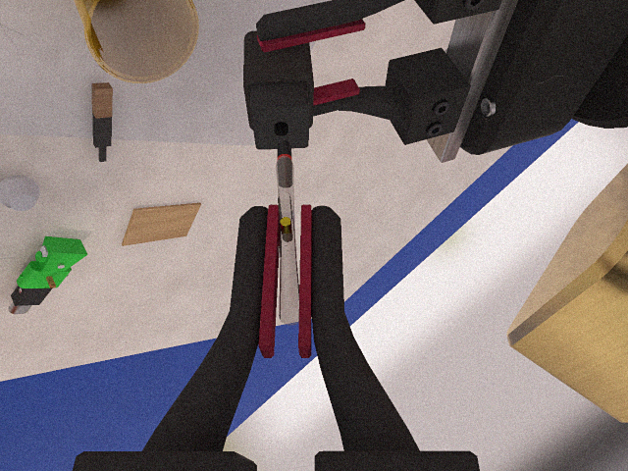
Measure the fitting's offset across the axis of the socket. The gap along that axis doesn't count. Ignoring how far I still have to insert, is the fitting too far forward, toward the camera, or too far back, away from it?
It's too far forward.
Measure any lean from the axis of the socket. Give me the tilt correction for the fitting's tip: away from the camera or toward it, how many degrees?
Toward the camera, 2°
